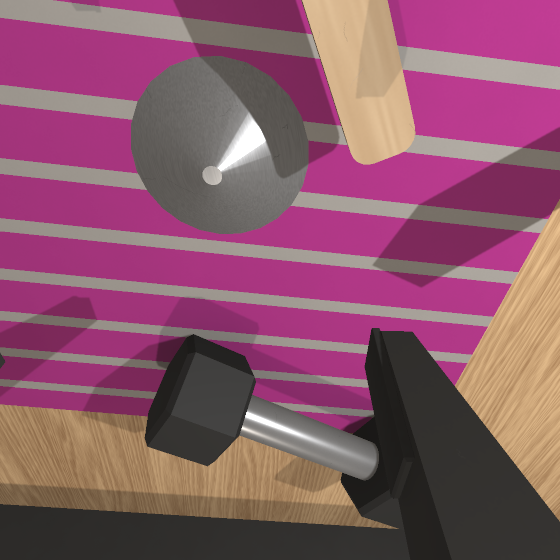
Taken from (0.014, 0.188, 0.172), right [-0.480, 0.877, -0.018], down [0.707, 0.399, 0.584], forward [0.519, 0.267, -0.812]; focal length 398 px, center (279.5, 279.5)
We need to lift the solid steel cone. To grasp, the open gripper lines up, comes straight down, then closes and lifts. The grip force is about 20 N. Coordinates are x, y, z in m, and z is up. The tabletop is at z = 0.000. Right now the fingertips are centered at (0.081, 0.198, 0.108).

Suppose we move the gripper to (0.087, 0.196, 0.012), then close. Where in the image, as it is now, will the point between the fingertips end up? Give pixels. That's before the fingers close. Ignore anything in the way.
(222, 189)

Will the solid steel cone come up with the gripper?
No.
